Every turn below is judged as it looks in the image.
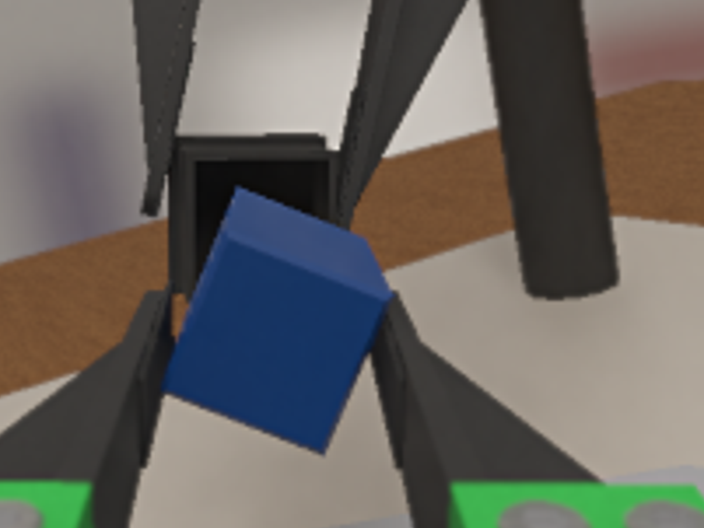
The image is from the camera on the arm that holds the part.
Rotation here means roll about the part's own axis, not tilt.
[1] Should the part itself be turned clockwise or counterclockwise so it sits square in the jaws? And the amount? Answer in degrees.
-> Counterclockwise, 22°
